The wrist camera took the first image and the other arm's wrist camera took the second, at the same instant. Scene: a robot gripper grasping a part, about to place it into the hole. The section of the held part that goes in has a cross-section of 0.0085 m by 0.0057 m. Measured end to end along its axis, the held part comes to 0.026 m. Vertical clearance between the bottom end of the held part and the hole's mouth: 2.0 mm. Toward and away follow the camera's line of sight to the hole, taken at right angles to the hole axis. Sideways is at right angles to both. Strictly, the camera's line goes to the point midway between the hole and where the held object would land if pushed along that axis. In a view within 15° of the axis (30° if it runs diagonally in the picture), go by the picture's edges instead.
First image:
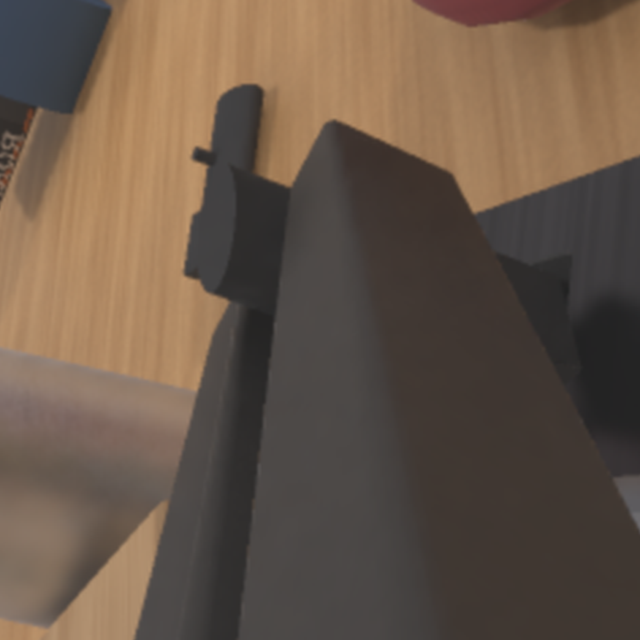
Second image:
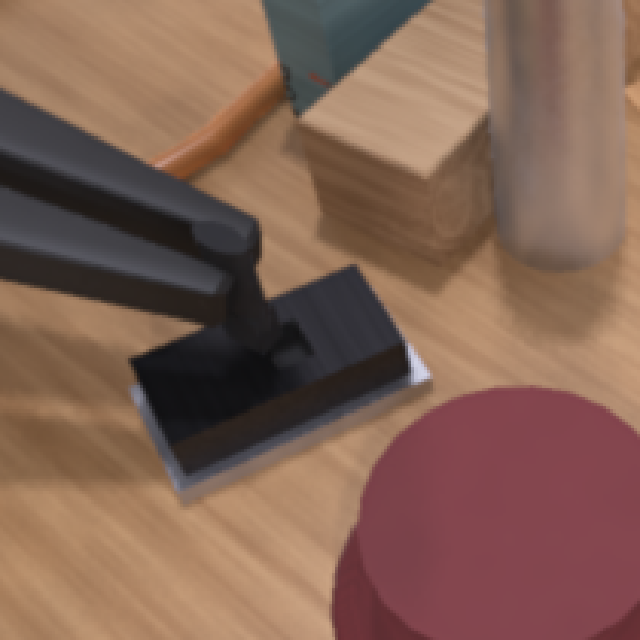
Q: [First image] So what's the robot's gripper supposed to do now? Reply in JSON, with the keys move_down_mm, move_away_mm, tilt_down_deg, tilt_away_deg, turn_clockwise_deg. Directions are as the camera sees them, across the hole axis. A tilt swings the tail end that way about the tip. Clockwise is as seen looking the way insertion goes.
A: {"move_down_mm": -1.3, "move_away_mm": 5.1, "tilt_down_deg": 2, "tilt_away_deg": -2, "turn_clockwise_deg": 29}
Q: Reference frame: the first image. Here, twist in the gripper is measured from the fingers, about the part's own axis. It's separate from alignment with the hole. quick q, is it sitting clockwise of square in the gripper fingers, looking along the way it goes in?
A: yes
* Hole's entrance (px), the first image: (536, 322)
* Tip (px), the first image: (547, 345)
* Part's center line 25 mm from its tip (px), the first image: (227, 229)
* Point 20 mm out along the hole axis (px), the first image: (297, 247)
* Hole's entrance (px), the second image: (287, 343)
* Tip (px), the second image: (255, 335)
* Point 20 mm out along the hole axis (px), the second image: (259, 266)
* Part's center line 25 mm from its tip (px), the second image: (221, 240)
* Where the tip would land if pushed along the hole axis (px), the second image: (258, 343)
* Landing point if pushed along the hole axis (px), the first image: (570, 352)
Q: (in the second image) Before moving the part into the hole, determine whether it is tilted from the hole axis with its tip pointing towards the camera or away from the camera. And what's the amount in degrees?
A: Away, 3°
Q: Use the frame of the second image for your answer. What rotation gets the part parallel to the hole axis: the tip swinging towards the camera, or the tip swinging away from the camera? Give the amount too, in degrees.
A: Towards, 3°
